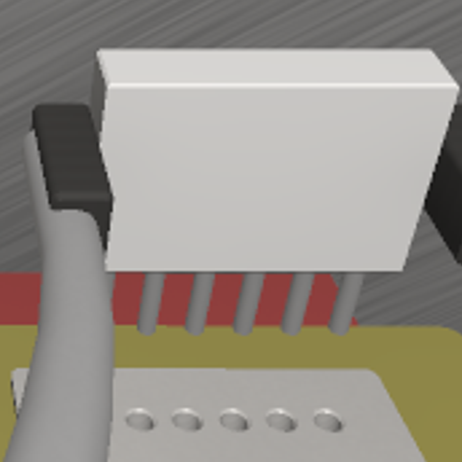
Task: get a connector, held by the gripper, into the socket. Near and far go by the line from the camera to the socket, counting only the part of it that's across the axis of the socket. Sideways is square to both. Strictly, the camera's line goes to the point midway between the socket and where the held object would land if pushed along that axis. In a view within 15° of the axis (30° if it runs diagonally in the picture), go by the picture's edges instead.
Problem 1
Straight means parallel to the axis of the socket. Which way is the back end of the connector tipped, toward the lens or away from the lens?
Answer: Toward the lens

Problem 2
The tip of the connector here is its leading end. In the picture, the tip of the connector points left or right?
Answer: left

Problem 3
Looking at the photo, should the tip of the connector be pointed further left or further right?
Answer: It should be pointed further right.

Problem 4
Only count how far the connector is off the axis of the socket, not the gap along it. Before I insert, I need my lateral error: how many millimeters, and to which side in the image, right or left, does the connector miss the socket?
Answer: 1 mm, left

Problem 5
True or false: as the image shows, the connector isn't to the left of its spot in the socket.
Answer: False

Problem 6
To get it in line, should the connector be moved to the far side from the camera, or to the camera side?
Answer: To the camera side, 2 mm.

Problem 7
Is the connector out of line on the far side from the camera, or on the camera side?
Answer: On the far side from the camera, 2 mm.
